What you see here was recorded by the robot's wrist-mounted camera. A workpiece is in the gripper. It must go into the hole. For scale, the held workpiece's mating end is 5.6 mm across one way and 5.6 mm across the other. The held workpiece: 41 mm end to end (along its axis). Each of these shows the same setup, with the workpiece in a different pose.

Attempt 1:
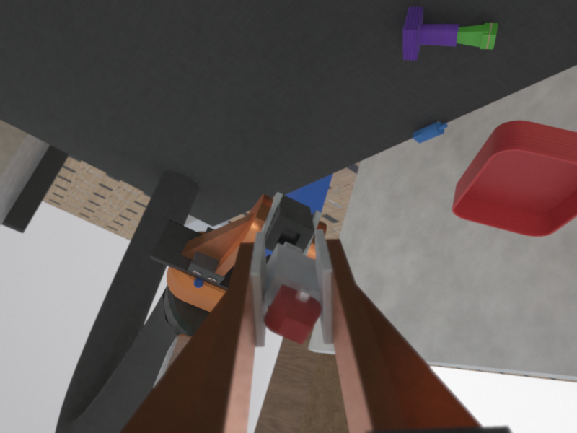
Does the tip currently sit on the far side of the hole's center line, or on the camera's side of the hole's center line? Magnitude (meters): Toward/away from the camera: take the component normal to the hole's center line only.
Camera's side, 0.0001 m
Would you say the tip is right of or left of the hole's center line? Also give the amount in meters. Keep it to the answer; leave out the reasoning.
Right, 0.0001 m

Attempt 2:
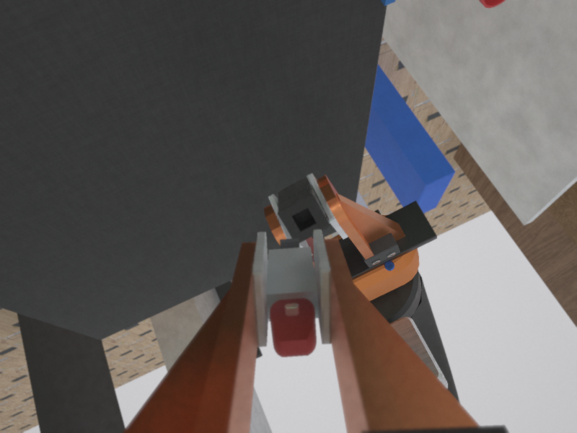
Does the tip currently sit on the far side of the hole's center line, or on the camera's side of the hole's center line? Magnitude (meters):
Far side, 0.0035 m
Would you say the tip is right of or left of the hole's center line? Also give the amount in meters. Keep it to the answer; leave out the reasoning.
Left, 0.0050 m

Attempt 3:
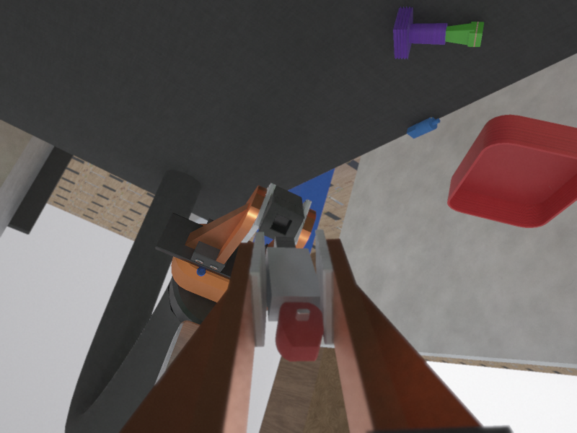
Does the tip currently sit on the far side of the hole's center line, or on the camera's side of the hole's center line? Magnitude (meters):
Camera's side, 0.0039 m
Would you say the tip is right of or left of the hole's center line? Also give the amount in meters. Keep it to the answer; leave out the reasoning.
Right, 0.0006 m

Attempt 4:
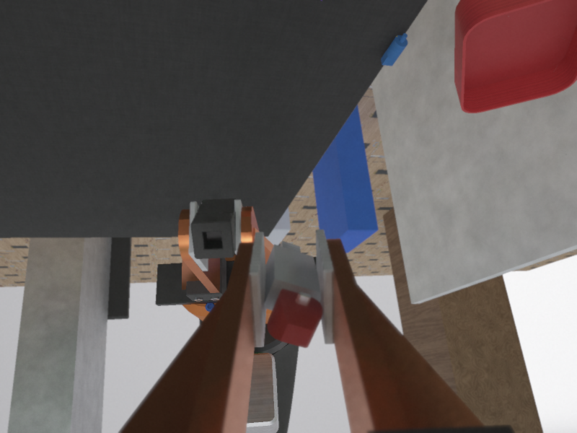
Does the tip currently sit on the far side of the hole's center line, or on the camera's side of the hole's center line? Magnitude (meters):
Camera's side, 0.0050 m
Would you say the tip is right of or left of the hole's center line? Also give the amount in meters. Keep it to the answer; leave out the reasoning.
Right, 0.0234 m

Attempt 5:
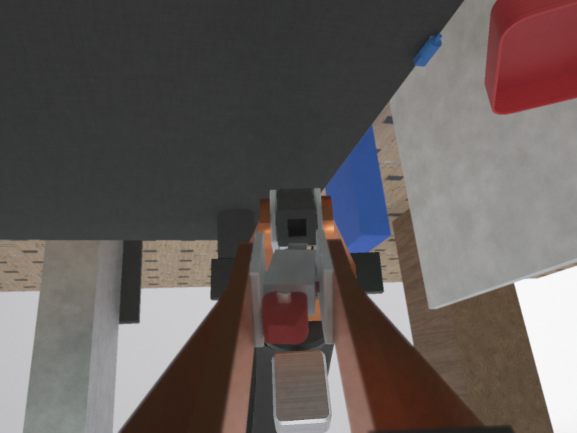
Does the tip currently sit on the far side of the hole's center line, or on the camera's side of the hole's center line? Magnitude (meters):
Far side, 0.0032 m

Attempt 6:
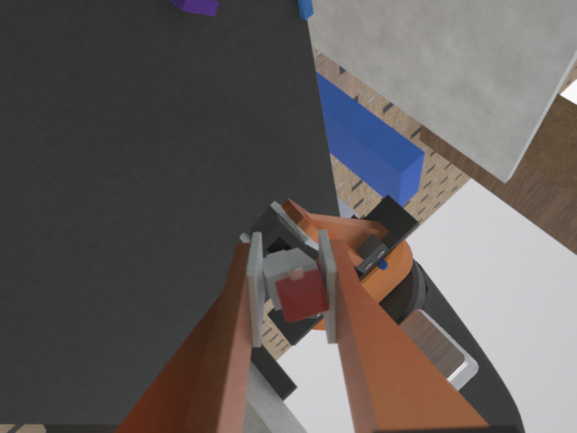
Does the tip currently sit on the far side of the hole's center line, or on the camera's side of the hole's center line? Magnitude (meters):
Far side, 0.0007 m
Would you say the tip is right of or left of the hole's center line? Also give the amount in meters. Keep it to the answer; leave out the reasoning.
Left, 0.0017 m

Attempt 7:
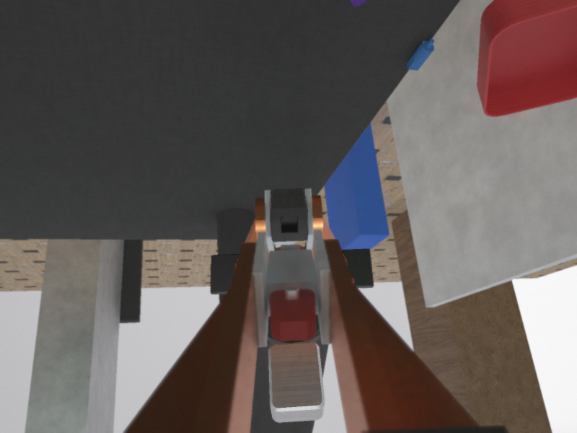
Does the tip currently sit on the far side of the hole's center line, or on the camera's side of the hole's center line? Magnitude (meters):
0.0000 m
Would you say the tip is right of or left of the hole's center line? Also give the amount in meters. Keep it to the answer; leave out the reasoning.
0.0000 m

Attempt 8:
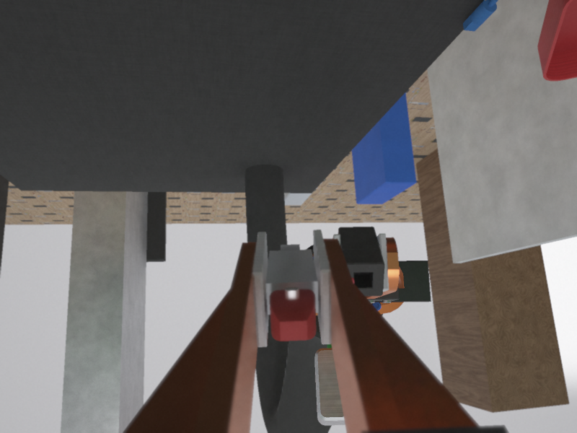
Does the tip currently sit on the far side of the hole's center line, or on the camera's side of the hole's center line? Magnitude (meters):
Camera's side, 0.0144 m
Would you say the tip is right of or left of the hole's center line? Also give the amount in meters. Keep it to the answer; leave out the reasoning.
Left, 0.0216 m
